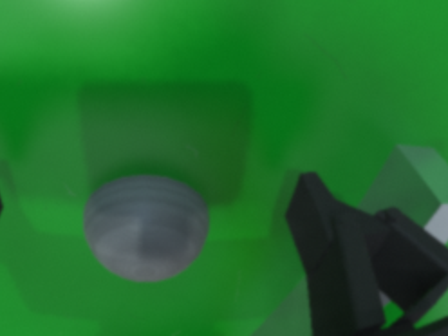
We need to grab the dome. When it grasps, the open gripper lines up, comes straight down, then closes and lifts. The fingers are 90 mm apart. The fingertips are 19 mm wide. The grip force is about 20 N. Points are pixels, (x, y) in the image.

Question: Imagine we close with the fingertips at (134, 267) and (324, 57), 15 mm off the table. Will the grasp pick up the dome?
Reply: No.
